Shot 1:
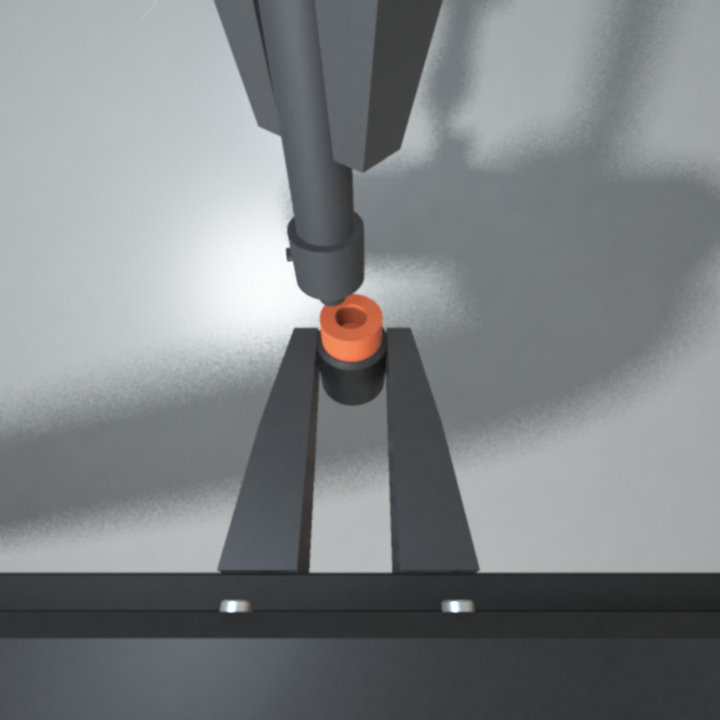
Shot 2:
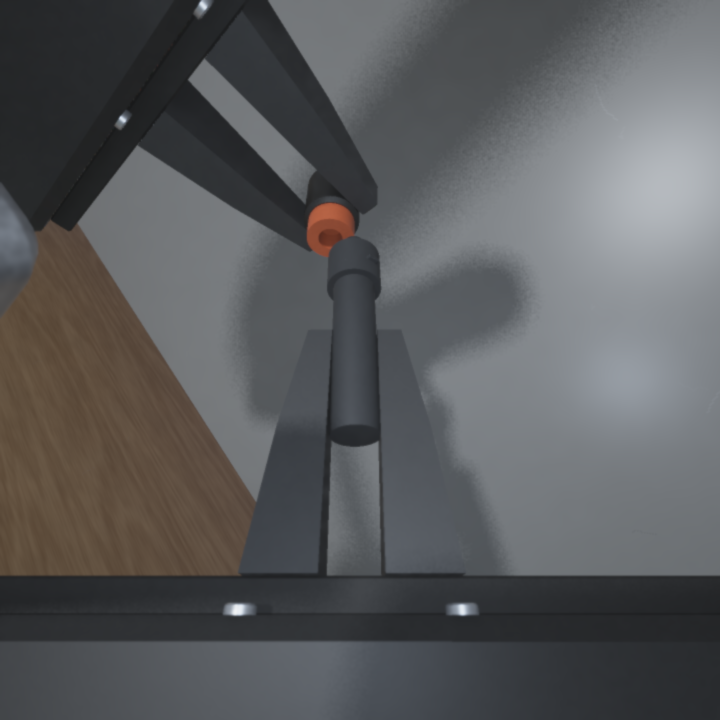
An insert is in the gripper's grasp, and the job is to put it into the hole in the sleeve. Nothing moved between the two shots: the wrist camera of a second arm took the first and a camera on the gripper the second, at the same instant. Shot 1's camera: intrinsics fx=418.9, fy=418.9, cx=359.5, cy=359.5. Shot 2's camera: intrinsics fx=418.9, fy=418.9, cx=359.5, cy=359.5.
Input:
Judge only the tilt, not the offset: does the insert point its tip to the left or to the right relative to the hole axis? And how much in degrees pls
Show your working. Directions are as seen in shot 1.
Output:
Tip at [332, 296]
50 mm back along its center line: [305, 28]
If it were straight, that would be at [309, 29]
The difference has a component of 4.2 px to the left
At about 7.59 px/mm, that's 4.2 / 7.59 = 0.6 mm
Its tail end leans asin(0.6 / 50) = 1° that way, so its tip points to the right
=> Right, 1°
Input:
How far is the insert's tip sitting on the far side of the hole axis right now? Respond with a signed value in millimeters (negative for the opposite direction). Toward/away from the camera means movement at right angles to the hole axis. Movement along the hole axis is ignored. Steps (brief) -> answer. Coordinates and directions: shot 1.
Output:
Shot 1: tip at [332, 296], hole at [351, 316]
Shot 2: tip at [353, 244], hole at [330, 238]
Let g be the gap along the axis, d the offset away from shot 1's camera, and s the offset to the right in shot 1
s ≈ -3.9 mm
In shot 1 it looks 4.6 mm out along the axis: 0.66 g + 0.75 d + 0.02 s = 4.6
In shot 2 it looks 7.0 mm across the axis (right is positive): 0.77 d - 0.64 s = 7.0
Solving: g = 0.4 mm, d = 5.8 mm
=> 5.8
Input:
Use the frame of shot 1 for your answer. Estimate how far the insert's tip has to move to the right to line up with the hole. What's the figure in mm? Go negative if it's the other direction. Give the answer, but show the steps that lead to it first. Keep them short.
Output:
Tip at [332, 296], hole at [351, 316]
Gap along the axis ≈ 0.5 mm
Pushed straight in, it lands at [332, 298]
Its miss has a component of 17.4 px to the left
Scale that way ≈ 4.43 px/mm
Offset = 17.4 / 4.43 = 3.9 mm
=> 3.9
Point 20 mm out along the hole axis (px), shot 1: [348, 243]
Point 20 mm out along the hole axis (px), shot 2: [327, 287]
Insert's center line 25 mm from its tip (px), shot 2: [354, 305]
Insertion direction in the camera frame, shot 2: [0.00, -0.82, 0.58]
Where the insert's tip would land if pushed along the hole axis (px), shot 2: [353, 242]
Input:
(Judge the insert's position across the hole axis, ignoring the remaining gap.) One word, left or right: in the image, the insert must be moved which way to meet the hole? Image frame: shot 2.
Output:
left
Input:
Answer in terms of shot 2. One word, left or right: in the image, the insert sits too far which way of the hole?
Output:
right
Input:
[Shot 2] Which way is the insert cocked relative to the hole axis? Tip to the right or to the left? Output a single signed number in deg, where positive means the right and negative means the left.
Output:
-1
